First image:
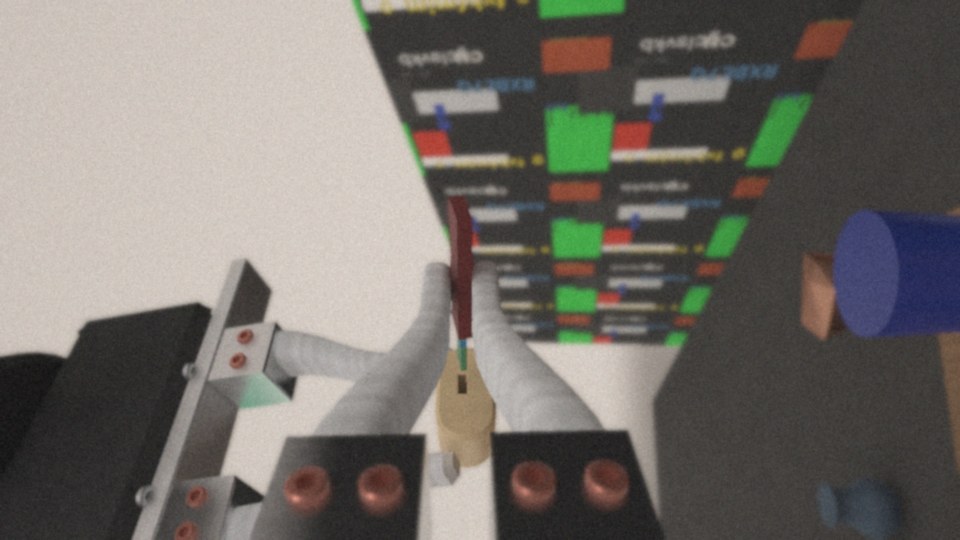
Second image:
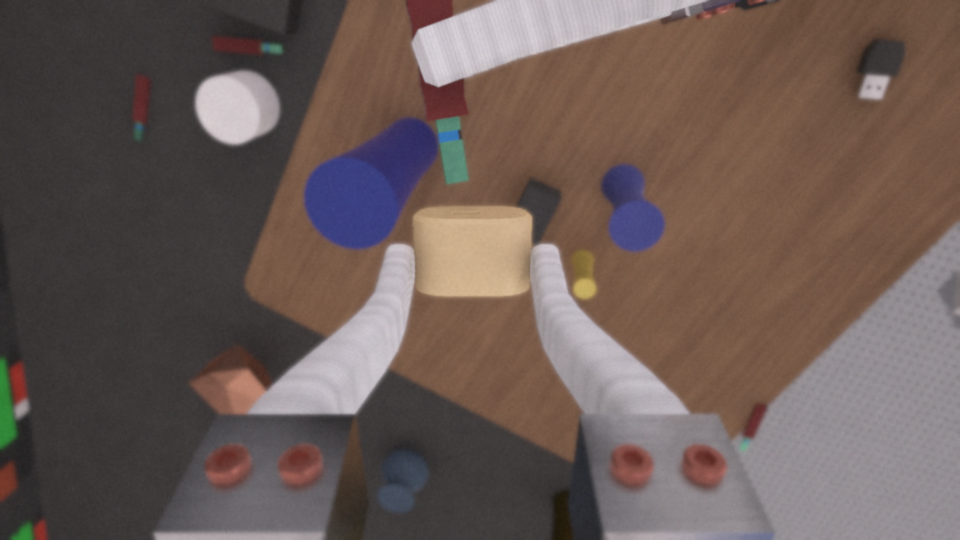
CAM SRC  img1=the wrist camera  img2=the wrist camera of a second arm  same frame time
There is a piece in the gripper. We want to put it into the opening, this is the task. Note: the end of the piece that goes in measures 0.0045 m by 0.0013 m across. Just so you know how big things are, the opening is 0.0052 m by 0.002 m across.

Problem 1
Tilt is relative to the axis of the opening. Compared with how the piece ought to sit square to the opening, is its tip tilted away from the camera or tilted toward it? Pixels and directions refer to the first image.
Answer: Toward it
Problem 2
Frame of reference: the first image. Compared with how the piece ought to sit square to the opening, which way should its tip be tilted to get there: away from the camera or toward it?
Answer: Away from the camera
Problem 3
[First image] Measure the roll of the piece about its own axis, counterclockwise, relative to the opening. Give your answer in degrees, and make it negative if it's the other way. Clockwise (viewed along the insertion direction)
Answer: 11
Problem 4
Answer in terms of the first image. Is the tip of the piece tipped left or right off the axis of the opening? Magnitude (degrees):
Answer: 1 deg left
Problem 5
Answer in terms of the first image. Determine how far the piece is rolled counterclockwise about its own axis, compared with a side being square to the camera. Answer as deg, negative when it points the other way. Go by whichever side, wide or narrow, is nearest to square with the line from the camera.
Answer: 11
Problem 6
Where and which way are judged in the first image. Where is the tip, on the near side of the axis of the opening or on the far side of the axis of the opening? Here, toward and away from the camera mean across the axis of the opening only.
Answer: far side
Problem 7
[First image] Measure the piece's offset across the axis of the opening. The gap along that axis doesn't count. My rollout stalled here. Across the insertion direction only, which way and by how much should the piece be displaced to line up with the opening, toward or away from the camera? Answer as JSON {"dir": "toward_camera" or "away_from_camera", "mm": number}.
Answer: {"dir": "toward_camera", "mm": 1.5}
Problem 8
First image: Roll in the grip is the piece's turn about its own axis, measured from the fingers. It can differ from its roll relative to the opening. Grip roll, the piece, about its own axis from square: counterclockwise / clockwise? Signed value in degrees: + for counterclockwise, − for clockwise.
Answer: 12
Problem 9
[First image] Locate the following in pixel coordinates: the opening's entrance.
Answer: [462, 383]
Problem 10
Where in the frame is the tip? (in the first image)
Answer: [462, 363]
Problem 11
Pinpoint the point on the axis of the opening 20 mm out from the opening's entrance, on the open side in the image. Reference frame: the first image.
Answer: [460, 335]
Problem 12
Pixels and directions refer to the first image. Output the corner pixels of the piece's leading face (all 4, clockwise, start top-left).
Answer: [457, 356], [462, 355], [466, 370], [461, 371]
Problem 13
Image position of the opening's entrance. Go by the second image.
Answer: [465, 212]
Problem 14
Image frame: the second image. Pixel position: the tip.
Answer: [457, 181]
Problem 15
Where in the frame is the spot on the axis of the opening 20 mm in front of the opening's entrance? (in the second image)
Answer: [464, 112]
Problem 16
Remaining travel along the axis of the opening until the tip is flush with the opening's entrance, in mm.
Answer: 6.4 mm
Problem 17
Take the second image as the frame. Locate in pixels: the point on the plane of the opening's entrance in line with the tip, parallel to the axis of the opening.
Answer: [457, 212]
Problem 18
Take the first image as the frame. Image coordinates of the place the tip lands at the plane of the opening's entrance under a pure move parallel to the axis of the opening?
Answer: [462, 378]
